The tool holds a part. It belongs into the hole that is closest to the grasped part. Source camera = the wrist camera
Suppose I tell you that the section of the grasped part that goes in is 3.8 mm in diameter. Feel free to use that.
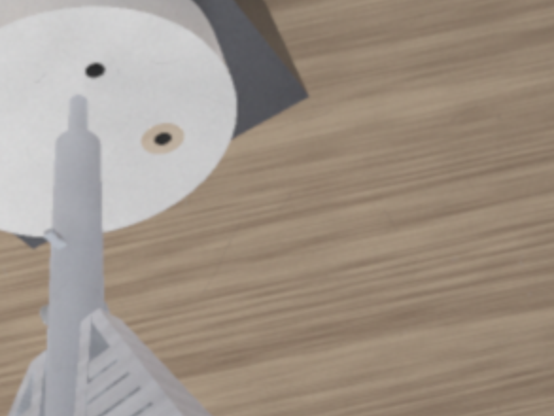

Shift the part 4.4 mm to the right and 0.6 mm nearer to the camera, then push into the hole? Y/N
No. Tilt the part's tail end 7° to the right and 4° further from the camera, pivoting on its tip. Then make that move, and push it straight in.
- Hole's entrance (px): (95, 70)
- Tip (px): (78, 101)
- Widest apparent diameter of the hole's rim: 21 px
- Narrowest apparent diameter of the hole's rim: 15 px
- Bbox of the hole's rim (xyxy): [84, 62, 105, 78]
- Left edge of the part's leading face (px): (68, 102)
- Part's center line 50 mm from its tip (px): (76, 322)
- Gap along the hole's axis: 7.3 mm
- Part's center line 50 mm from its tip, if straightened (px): (117, 329)
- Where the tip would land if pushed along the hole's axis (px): (74, 76)
